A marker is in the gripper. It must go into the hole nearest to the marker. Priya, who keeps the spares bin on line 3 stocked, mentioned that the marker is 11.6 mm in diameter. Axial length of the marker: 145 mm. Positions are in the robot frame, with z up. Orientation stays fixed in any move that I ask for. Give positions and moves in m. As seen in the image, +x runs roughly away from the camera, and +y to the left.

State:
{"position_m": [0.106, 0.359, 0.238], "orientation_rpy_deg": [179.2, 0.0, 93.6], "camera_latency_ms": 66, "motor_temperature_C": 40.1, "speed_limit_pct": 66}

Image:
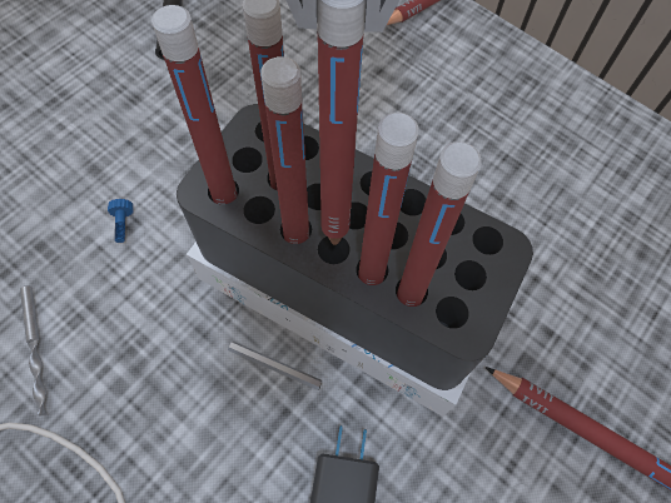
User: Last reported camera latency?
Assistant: 66 ms
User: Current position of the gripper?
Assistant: [0.106, 0.359, 0.238]
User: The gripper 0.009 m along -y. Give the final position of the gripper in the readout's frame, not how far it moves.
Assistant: [0.106, 0.350, 0.238]
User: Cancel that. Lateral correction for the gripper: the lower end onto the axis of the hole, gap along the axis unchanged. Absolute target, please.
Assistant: [0.106, 0.359, 0.238]
